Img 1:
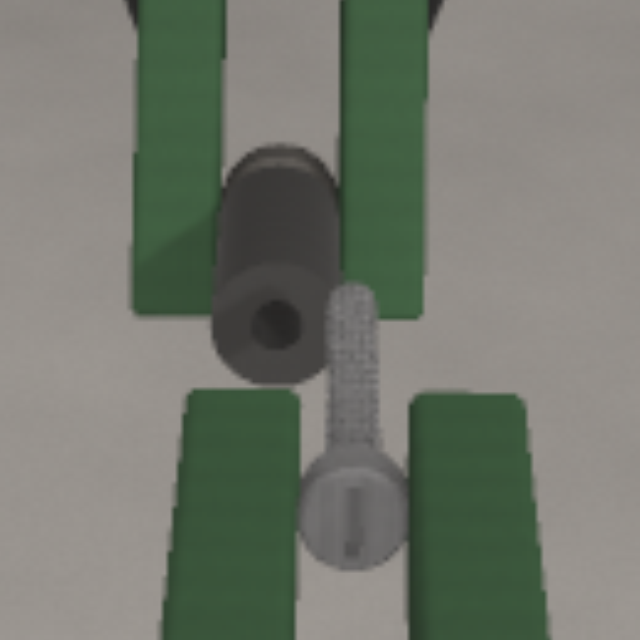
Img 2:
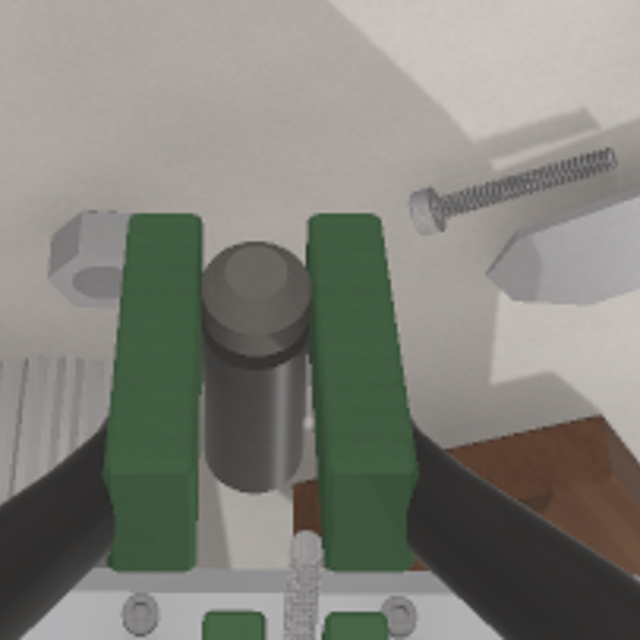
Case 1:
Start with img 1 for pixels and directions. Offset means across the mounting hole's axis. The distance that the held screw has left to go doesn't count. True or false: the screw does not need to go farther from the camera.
False

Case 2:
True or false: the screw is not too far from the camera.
True

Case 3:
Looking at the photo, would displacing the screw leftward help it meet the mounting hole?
Yes
